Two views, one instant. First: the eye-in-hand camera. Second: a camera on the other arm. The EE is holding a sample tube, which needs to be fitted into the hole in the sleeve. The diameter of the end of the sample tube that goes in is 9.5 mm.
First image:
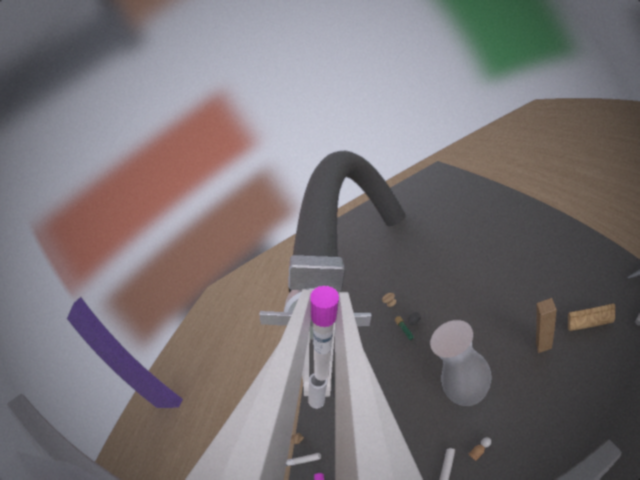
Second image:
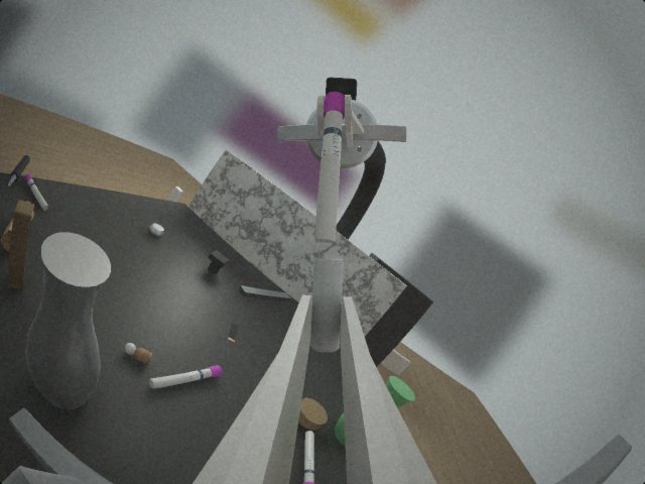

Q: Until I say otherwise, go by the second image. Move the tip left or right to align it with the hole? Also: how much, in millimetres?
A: Right, 2.1 mm

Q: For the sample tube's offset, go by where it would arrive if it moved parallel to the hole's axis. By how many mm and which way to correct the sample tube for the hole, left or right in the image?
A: 2.1 mm right

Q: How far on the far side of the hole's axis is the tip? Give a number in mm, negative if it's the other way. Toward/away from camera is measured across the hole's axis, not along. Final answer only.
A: -0.3

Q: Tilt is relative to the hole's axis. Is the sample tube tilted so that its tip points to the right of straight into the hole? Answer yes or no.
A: no

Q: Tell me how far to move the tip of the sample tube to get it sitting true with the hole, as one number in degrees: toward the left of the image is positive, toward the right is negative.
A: -2°

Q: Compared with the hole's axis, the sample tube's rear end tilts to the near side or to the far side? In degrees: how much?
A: Far side, 7 deg

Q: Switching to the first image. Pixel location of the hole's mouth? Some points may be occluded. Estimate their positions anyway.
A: (318, 380)

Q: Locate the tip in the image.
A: (321, 374)

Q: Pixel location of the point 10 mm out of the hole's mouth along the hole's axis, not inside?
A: (318, 373)

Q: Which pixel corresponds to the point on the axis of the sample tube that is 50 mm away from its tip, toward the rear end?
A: (323, 339)

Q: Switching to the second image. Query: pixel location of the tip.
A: (324, 241)

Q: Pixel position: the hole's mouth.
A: (328, 259)

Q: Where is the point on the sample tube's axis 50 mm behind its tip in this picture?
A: (331, 145)

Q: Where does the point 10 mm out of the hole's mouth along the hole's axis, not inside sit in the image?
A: (329, 236)

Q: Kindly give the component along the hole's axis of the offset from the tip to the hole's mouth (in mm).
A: 8.0 mm

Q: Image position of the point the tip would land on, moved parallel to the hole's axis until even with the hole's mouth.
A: (323, 258)

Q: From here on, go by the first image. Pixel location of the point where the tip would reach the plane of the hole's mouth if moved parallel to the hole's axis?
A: (321, 379)

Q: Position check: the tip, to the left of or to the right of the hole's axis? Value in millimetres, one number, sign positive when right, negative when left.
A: +2.0
